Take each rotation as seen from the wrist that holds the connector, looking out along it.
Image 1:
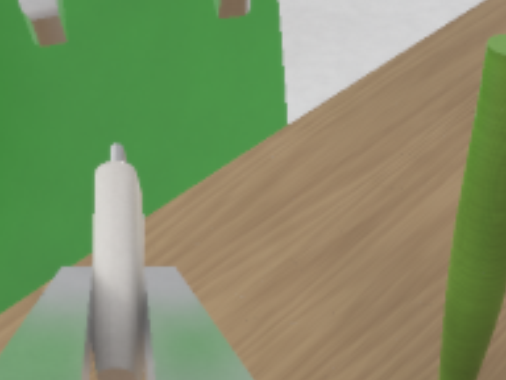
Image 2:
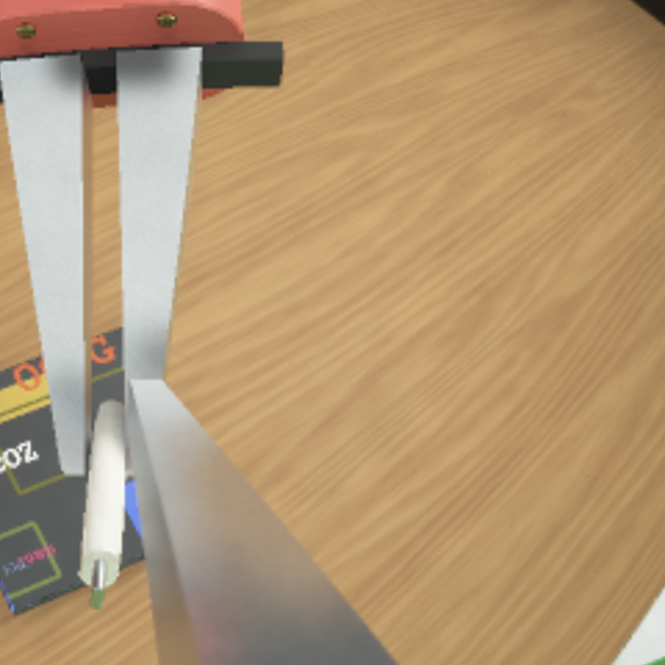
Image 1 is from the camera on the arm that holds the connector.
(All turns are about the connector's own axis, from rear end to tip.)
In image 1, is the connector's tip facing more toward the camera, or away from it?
Away
